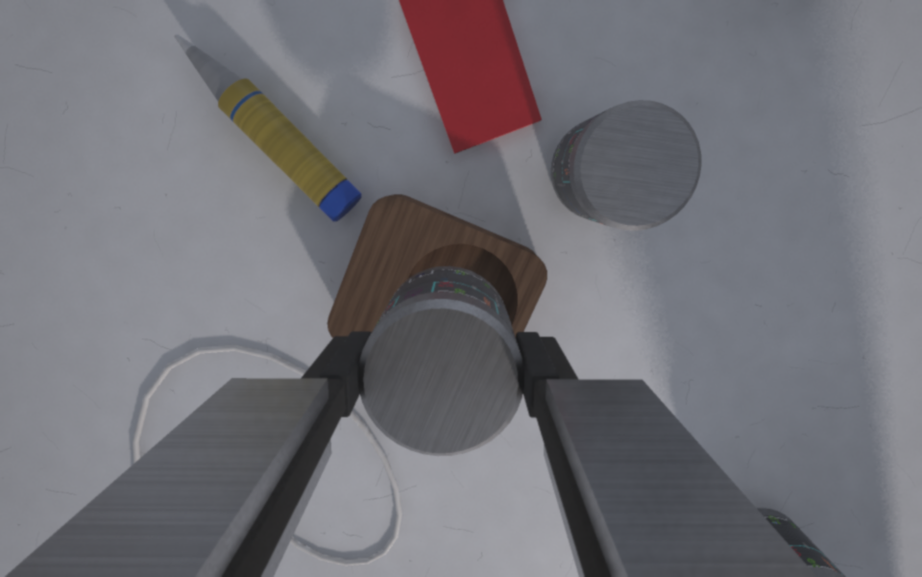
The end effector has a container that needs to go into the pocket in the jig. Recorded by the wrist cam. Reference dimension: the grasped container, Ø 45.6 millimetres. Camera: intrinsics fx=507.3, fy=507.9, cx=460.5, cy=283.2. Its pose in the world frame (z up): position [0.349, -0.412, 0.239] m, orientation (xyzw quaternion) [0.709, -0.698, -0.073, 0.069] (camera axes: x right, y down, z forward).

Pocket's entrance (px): (460, 301)
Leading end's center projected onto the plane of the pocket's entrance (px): (449, 304)
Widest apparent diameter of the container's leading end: 111 px
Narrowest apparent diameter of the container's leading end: 106 px
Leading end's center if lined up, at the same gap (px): (459, 321)

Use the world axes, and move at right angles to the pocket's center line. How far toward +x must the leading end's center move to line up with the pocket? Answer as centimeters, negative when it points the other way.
0.2

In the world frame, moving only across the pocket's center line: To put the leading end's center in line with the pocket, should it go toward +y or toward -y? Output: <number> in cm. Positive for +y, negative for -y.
-0.5

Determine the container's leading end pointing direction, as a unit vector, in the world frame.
[0.01, 0.00, -1.00]
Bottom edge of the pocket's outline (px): (460, 355)

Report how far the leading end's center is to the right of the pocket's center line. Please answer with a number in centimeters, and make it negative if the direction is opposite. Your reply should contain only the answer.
-0.5

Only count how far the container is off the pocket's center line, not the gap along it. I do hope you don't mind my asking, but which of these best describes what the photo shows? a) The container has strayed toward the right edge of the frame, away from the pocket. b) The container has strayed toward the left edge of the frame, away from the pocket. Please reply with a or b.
b

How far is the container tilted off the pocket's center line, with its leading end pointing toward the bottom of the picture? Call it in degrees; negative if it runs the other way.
0

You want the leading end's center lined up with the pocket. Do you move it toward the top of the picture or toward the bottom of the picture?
Up

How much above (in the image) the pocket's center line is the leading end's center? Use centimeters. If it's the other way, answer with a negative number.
-0.2

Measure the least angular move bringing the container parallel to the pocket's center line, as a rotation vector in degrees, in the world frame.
[0, 0, 0]
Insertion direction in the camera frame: [0.01, -0.20, 0.98]

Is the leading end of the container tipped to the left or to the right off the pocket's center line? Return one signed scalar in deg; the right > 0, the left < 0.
0
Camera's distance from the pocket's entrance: 22.0 cm
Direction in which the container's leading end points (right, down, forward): [0.00, -0.21, 0.98]
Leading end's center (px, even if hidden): (446, 325)
